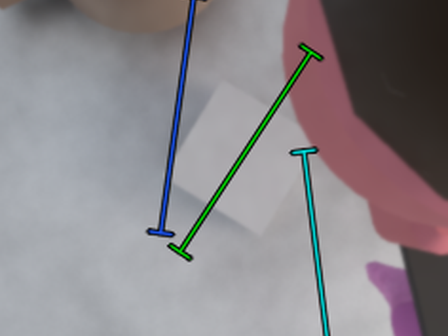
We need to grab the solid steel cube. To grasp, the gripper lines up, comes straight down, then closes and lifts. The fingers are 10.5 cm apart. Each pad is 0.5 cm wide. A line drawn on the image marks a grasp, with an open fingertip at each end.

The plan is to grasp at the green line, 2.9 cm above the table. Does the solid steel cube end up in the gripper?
Yes.
